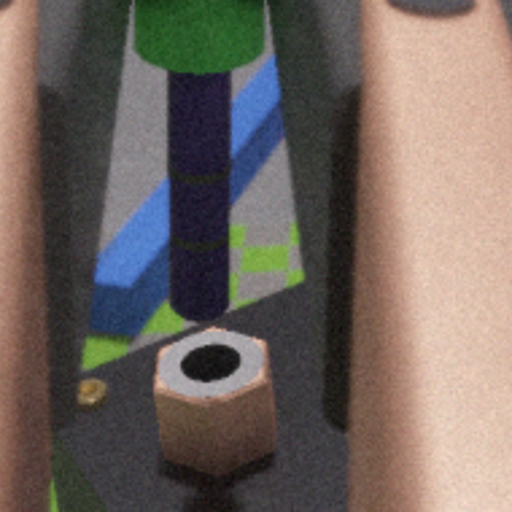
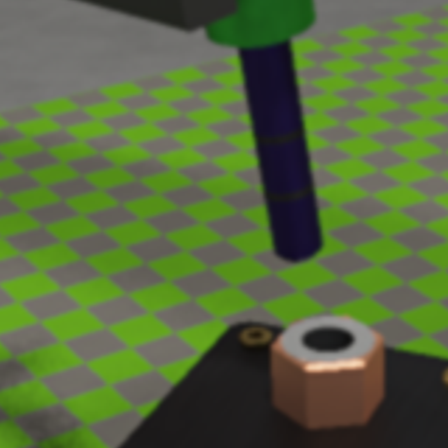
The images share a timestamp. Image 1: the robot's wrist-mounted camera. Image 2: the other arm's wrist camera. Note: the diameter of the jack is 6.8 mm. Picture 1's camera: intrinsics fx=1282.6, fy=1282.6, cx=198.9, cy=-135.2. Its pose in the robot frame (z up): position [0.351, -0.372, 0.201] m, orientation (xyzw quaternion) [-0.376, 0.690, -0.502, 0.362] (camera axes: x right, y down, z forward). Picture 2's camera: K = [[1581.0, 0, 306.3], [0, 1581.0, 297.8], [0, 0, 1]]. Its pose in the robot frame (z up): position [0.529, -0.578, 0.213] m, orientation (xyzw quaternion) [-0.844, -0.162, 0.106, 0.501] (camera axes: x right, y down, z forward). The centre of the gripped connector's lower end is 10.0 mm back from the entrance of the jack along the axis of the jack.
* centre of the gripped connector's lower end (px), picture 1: (199, 309)
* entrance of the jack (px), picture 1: (210, 363)
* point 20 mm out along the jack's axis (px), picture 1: (188, 198)
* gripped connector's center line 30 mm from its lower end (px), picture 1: (199, 44)
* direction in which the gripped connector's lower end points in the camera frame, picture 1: [0.00, 0.96, 0.29]
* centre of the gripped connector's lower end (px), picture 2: (299, 253)
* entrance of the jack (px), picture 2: (328, 339)
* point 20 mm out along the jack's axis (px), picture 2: (326, 193)
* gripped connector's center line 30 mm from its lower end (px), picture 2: (261, 25)
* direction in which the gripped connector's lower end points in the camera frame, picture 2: [0.14, 0.85, 0.50]
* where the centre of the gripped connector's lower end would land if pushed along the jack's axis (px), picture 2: (301, 324)
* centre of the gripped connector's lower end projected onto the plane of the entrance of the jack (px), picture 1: (210, 393)
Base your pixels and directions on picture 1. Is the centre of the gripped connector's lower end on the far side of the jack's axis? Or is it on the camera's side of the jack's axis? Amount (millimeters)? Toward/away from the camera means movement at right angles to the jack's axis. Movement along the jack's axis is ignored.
camera's side, 5.2 mm
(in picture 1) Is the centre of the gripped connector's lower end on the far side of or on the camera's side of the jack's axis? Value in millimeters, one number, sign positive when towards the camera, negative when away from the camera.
+5.2
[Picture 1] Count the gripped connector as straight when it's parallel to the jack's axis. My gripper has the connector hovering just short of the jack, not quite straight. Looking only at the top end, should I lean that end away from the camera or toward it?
Away from the camera.
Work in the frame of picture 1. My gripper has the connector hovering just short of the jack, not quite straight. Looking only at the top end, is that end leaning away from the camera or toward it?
Toward the camera.
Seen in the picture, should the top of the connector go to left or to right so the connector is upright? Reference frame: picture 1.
left
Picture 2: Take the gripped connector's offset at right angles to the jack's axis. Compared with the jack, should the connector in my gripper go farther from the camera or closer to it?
It should go closer to the camera.
